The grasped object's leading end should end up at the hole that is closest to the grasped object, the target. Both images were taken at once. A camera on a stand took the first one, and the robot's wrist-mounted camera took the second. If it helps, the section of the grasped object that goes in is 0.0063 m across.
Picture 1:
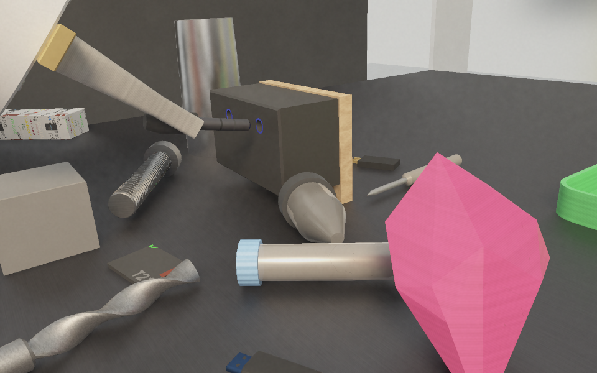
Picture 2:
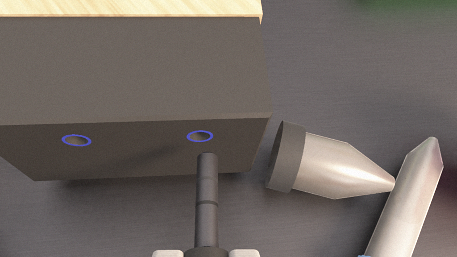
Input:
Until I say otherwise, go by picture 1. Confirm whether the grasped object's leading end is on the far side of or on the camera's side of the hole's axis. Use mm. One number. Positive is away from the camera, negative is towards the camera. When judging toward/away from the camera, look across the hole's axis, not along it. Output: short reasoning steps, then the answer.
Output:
Picture 1: leading end at (248, 125), hole at (259, 125)
Picture 2: leading end at (207, 155), hole at (199, 136)
Let g be the gap along the axis, d the offset away from picture 1's camera, and s the offset downward in picture 1
s ≈ -1.3 mm
In picture 1 it looks 5.5 mm out along the axis: 0.89 g + 0.46 d = 5.5
In picture 2 it looks 2.1 mm across the axis (right is positive): -0.97 d + 0.23 s = 2.1
Solving: g = 7.5 mm, d = -2.5 mm
Final answer: -2.5
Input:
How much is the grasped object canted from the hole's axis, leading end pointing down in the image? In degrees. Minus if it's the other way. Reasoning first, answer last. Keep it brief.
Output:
Leading end at (248, 125)
50 mm back along its center line: (155, 122)
If it were straight, that would be at (158, 141)
The difference has a component of 19.9 px up in the image
At about 2.07 px/mm, that's 19.9 / 2.07 = 9.6 mm
Its rear end leans asin(9.6 / 50) = 11° that way, so its leading end points down in the image
Final answer: 11
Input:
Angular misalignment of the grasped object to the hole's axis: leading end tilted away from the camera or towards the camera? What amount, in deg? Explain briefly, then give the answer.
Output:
Leading end at (248, 125)
50 mm back along its center line: (155, 122)
If it were straight, that would be at (158, 141)
The difference has a component of 0.3 px away from the camera
At about 0.57 px/mm, that's 0.3 / 0.57 = 0.5 mm
Its rear end leans asin(0.5 / 50) = 1° that way, so its leading end points towards the camera
Final answer: Towards, 1 degree
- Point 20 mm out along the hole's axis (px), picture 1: (226, 131)
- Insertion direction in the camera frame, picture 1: [0.83, -0.23, 0.51]
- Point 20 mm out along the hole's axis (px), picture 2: (202, 197)
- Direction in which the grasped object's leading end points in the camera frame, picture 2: [-0.03, -0.80, 0.60]
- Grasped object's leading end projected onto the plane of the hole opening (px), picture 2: (206, 133)
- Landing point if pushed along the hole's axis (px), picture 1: (260, 123)
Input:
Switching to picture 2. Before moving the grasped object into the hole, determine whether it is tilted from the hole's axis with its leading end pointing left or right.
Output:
Right
